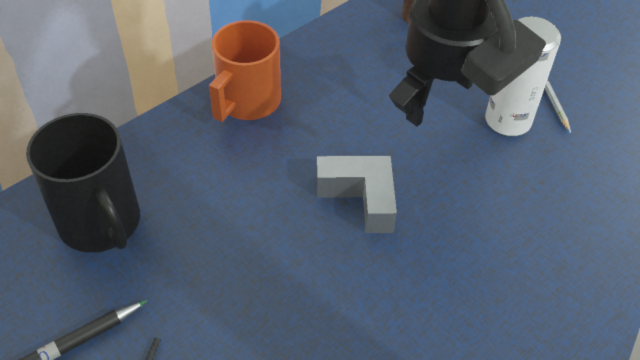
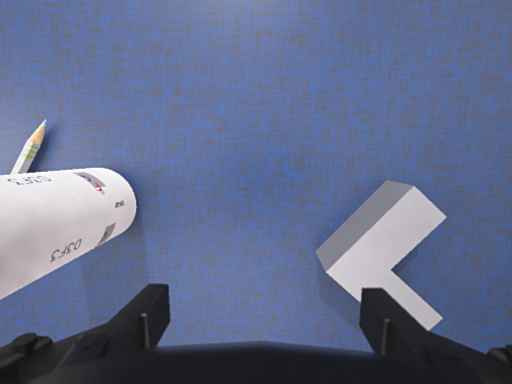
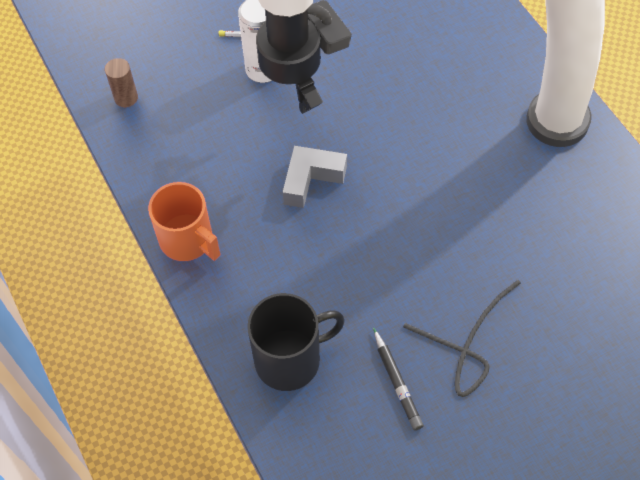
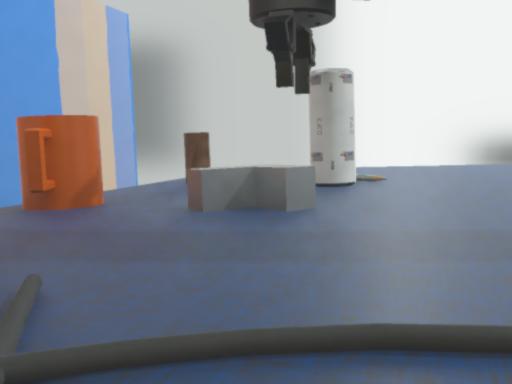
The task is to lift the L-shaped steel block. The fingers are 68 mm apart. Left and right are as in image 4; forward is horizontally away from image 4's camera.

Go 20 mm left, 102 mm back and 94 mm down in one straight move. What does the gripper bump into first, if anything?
The L-shaped steel block
